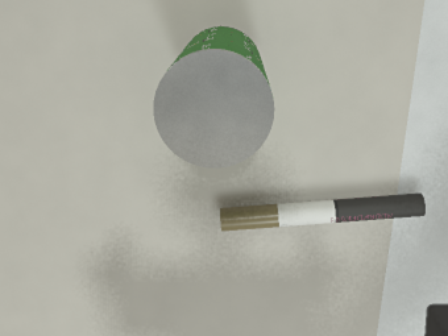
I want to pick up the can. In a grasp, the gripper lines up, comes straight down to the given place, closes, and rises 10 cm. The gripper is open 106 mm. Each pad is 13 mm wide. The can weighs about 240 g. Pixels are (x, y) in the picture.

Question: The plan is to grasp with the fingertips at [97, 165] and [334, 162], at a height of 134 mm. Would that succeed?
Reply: No
